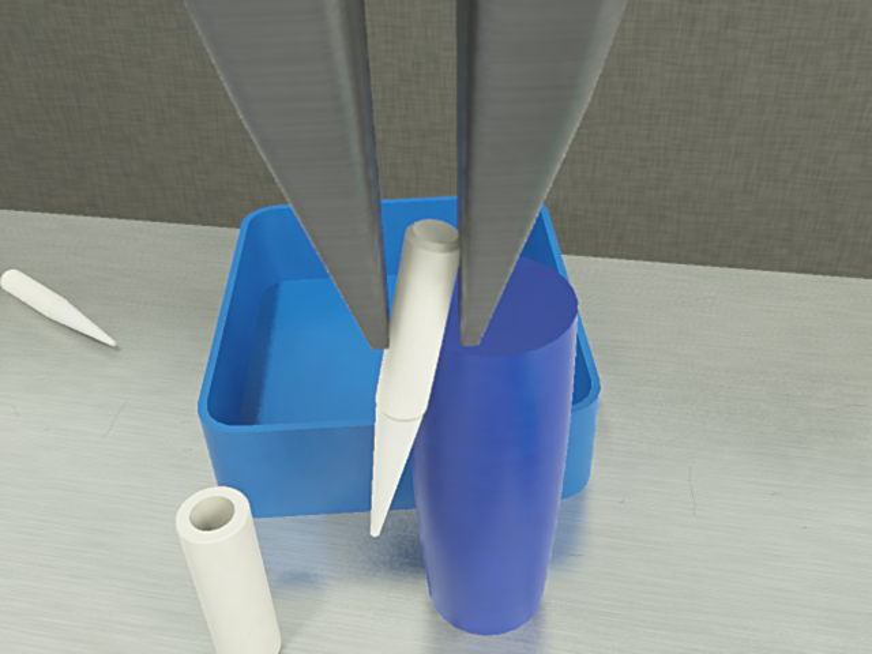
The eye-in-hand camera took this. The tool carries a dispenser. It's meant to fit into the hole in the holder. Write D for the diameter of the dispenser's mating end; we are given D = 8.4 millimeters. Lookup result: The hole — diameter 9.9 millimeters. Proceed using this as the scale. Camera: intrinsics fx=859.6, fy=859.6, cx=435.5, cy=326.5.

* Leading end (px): (374, 532)
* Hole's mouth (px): (212, 513)
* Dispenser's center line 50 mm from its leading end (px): (415, 332)
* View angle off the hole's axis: 43°
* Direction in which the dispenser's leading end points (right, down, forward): [-0.17, 0.79, 0.59]
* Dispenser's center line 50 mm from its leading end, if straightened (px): (352, 332)
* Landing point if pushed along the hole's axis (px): (377, 561)
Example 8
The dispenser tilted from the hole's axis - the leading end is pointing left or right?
Left
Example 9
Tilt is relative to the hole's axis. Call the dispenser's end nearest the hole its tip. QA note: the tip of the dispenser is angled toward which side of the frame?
Left
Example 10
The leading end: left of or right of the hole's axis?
Right
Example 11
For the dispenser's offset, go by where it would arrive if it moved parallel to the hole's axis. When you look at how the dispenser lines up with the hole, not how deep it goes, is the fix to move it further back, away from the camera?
Yes
